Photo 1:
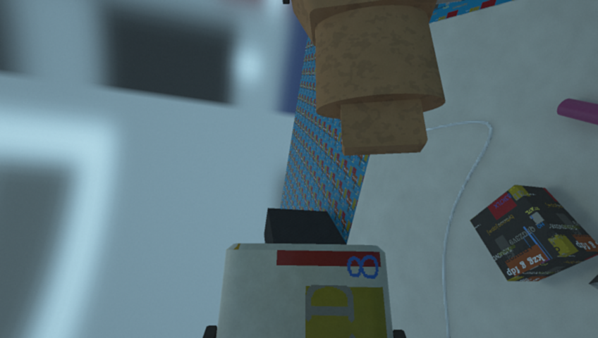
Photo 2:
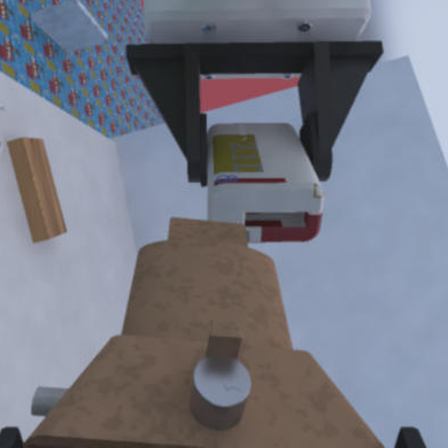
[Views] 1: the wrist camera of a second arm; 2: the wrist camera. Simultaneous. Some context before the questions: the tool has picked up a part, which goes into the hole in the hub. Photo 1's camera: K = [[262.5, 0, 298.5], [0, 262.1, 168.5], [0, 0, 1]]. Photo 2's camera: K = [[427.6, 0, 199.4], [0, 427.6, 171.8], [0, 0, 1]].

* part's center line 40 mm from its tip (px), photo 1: (369, 25)
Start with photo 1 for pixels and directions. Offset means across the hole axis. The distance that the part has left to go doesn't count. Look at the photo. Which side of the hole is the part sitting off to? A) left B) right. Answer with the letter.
B
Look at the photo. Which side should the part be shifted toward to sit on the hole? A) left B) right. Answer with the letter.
A
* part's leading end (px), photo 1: (382, 150)
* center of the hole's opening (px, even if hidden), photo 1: (291, 247)
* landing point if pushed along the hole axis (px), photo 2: (206, 184)
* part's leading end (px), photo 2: (206, 228)
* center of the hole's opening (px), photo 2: (276, 221)
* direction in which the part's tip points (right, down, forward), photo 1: [-0.02, 0.94, -0.35]
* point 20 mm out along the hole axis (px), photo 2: (287, 263)
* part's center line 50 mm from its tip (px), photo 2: (208, 422)
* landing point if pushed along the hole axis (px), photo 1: (393, 244)
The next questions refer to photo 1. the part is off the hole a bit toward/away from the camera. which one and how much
toward, 11 mm
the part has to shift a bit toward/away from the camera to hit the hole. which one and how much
away, 11 mm
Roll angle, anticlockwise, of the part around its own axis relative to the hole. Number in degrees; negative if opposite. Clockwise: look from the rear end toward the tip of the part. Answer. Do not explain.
-7.3
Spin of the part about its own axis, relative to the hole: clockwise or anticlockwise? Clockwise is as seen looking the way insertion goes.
clockwise
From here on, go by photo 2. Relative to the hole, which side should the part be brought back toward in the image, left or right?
Right
